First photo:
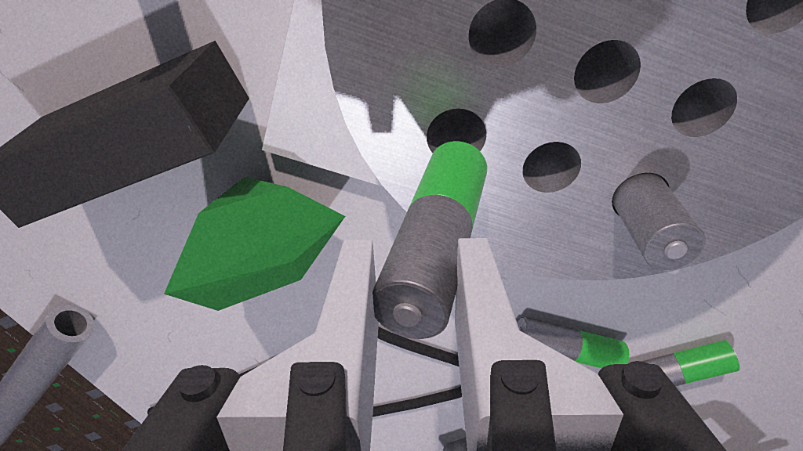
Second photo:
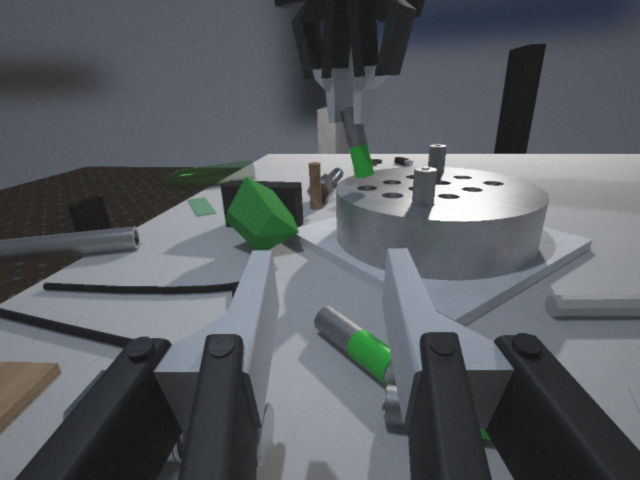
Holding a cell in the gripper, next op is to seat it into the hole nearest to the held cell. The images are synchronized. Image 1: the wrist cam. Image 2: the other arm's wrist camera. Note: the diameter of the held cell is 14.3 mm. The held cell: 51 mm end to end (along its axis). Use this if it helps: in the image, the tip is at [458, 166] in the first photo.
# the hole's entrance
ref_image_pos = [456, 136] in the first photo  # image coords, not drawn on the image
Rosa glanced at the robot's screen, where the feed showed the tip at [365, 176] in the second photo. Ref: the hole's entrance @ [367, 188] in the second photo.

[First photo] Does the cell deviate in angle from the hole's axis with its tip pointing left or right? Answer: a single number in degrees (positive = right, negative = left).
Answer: 14

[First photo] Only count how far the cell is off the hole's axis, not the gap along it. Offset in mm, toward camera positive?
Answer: -3.2 mm

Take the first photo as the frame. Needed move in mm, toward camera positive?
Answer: 3.2 mm
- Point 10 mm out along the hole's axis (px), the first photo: [459, 154]
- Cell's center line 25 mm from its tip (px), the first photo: [437, 227]
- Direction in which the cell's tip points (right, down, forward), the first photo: [0.26, -0.59, 0.76]
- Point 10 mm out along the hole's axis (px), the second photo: [367, 175]
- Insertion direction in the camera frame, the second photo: [0.03, 0.92, 0.39]
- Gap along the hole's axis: 9.9 mm
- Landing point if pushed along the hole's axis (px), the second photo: [364, 189]
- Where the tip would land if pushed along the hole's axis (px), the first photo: [455, 148]

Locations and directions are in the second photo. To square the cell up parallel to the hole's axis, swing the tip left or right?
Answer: Left

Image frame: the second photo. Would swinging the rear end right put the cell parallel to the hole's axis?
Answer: Yes
